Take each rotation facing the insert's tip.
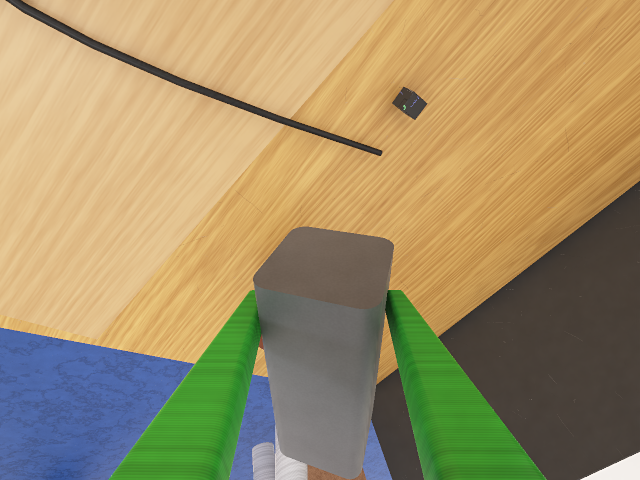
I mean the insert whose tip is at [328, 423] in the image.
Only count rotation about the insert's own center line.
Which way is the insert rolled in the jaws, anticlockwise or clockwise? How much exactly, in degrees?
anticlockwise, 17.3°
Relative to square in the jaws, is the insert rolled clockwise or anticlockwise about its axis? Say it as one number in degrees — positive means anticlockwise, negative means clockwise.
17.3
